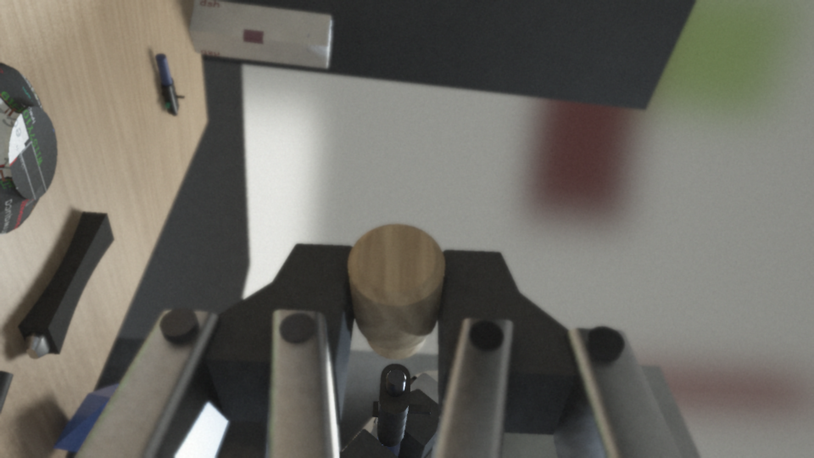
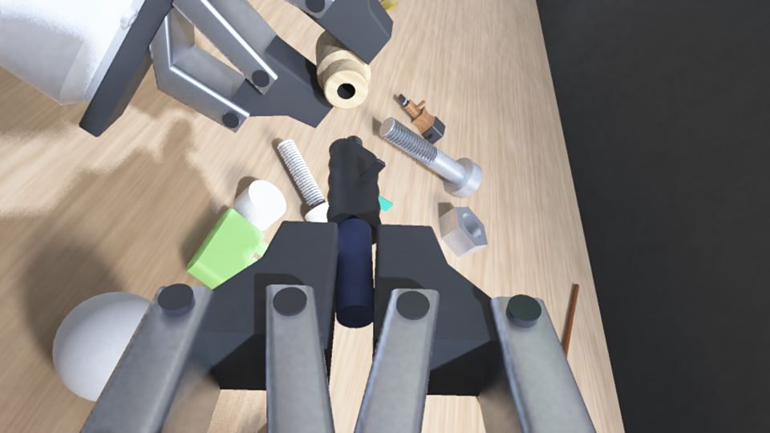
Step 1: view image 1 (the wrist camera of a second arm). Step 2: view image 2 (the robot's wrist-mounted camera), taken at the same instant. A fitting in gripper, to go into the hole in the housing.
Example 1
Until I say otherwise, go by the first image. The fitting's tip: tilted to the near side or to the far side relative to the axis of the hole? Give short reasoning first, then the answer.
Tip at [396, 377]
30 mm back along its center line: [390, 428]
If it were straight, that would be at [396, 421]
The difference has a component of 6.7 px to the near side
At about 4.09 px/mm, that's 6.7 / 4.09 = 1.6 mm
Its rear end leans asin(1.6 / 30) = 3° that way, so its tip points to the far side
=> far side

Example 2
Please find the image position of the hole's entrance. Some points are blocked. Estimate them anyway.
[396, 331]

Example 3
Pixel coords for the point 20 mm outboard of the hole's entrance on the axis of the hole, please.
[396, 373]

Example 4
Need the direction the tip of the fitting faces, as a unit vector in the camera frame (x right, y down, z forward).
[0.06, -0.62, -0.78]

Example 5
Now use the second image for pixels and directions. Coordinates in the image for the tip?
[353, 141]

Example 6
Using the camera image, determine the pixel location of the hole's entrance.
[346, 91]

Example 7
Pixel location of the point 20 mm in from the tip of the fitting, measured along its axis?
[354, 202]

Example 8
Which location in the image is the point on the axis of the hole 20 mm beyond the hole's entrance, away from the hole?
[352, 137]

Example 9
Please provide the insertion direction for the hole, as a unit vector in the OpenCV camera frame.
[-0.12, -0.68, 0.72]

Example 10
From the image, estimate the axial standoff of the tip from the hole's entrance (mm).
21.7

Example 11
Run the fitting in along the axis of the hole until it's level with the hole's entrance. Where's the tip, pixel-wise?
[346, 90]

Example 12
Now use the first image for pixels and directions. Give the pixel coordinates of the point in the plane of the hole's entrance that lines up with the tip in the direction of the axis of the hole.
[396, 331]

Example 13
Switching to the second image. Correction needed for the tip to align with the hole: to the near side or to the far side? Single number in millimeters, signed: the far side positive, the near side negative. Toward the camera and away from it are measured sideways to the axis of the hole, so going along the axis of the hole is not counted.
0.1
